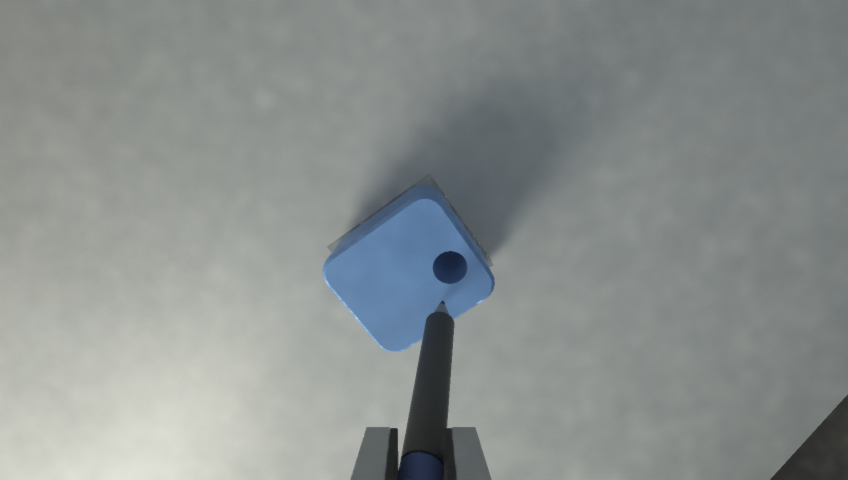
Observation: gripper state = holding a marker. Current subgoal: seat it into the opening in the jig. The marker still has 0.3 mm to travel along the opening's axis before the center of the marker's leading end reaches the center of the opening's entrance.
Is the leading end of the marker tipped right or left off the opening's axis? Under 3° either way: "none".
right
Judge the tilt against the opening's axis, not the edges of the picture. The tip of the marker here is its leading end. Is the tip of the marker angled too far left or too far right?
Too far right
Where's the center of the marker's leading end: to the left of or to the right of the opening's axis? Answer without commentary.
left
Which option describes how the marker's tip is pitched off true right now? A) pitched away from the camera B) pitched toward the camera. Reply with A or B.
B
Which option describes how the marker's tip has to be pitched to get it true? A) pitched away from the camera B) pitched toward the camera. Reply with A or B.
A
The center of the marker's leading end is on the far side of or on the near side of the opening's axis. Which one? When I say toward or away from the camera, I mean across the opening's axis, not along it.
far side
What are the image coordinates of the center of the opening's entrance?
x=450, y=267
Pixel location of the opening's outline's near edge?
x=447, y=251
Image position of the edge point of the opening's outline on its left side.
x=432, y=270
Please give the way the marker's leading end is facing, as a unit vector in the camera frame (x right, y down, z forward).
[0.12, -0.44, 0.89]
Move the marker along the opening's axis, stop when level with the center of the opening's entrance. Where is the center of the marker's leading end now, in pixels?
x=442, y=301
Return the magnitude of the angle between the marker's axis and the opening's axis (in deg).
12.0
